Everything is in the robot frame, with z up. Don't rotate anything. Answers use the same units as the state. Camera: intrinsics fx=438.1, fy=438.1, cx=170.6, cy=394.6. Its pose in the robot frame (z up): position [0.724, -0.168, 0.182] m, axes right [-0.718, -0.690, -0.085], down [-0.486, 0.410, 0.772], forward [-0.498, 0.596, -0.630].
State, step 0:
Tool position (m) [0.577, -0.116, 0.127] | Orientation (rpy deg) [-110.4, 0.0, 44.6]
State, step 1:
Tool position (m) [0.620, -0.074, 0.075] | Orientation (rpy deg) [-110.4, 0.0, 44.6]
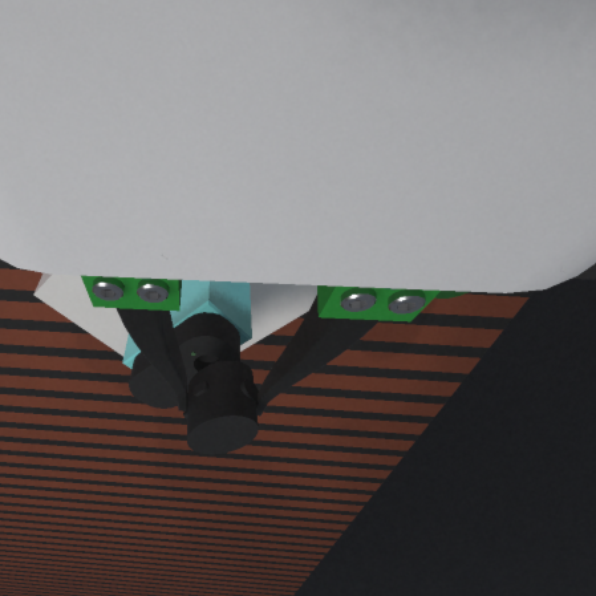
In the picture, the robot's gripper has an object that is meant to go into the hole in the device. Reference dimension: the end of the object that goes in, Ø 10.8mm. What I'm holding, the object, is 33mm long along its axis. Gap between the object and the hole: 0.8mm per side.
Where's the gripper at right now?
[0.620, -0.074, 0.075]
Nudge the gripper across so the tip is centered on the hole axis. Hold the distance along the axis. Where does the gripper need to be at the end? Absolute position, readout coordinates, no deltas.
[0.620, -0.067, 0.075]
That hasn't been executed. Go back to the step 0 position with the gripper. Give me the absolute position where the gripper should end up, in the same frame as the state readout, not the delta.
[0.577, -0.116, 0.127]
